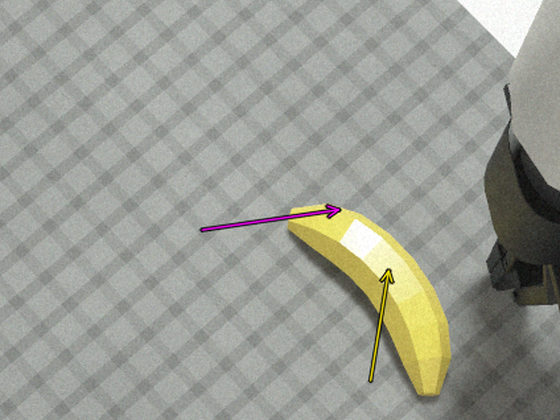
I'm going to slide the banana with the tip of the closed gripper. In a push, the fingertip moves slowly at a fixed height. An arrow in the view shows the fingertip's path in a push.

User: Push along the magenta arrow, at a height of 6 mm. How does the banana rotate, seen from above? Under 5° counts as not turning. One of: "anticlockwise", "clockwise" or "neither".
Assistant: clockwise
